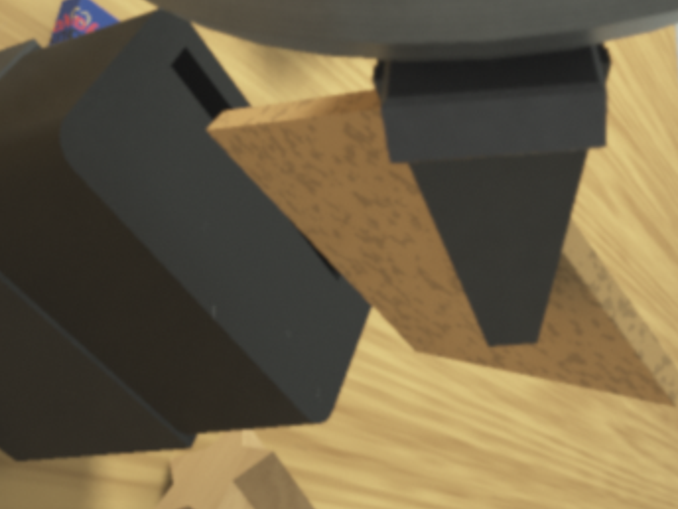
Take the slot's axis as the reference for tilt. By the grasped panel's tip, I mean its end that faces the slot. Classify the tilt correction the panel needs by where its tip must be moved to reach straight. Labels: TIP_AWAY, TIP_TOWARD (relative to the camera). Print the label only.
TIP_TOWARD
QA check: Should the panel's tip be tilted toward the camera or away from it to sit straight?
The tip should be tilted 24° toward the camera.
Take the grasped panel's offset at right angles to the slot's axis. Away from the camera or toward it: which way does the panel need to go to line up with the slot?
away
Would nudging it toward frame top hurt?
No
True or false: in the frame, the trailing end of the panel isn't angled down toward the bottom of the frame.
False
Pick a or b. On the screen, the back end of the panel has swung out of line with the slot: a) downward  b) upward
a
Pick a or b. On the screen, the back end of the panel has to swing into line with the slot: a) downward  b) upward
b
